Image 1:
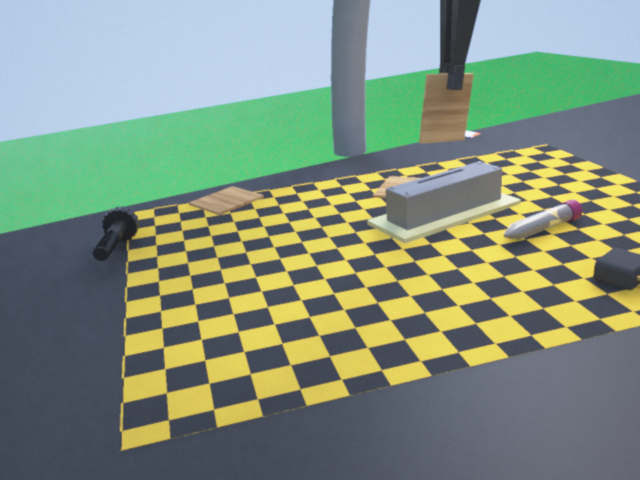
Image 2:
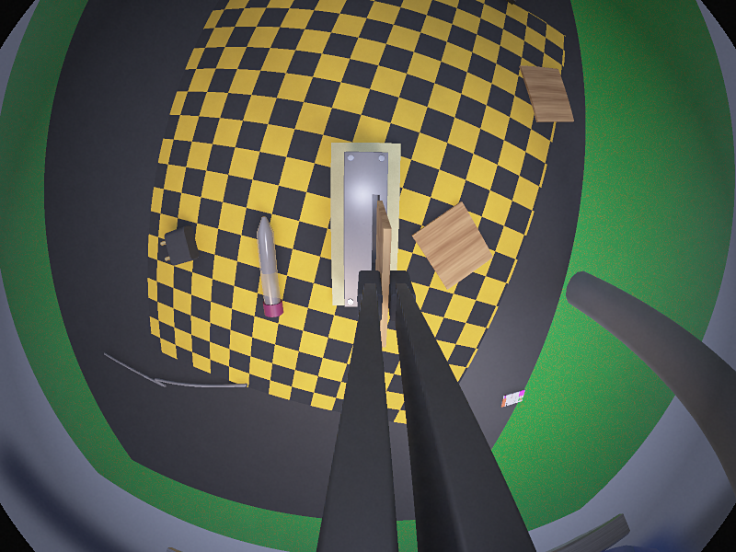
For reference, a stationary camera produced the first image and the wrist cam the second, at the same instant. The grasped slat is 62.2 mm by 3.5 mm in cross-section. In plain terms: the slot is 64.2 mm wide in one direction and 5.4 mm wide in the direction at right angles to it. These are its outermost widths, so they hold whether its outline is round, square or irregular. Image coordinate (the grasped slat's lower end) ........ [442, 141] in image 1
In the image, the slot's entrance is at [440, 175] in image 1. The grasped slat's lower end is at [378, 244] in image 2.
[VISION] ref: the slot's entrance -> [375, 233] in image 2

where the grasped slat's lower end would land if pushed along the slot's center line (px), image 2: [376, 236]
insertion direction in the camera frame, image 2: [-0.02, -0.30, 0.95]
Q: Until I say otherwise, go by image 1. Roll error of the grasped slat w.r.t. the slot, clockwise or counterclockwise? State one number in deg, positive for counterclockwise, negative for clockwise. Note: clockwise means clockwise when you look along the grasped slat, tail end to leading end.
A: 0.6
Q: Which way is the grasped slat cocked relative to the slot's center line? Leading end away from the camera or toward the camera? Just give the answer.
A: toward
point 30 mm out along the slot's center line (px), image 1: [440, 149]
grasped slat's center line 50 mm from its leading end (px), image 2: [382, 275]
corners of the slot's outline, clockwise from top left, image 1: [416, 182], [461, 168], [464, 170], [419, 183]
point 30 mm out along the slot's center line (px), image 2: [377, 239]
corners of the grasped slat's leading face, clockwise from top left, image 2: [377, 200], [382, 200], [380, 284], [375, 284]
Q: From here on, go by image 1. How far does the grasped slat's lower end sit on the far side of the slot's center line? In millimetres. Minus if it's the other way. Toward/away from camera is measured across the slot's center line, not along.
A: 2.0
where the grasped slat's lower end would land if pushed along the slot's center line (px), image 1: [442, 175]
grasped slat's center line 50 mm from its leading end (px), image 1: [448, 94]
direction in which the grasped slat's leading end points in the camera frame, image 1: [-0.05, 0.93, 0.35]
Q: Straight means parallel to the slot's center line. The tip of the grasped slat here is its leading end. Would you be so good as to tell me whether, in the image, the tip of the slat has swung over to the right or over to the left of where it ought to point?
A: It has swung 6.5° over to the left.
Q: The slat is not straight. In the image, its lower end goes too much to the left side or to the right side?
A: left
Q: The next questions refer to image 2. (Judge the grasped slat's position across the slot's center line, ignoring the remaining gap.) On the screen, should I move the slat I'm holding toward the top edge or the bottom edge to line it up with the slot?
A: top
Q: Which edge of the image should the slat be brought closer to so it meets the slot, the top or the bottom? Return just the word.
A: top
